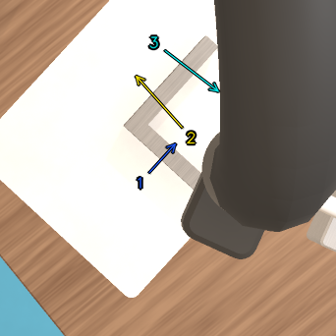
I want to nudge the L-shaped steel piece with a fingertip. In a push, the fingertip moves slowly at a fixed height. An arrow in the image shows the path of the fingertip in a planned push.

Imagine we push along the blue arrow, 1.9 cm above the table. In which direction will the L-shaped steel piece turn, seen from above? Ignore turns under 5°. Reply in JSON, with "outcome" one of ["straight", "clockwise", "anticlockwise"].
{"outcome": "anticlockwise"}
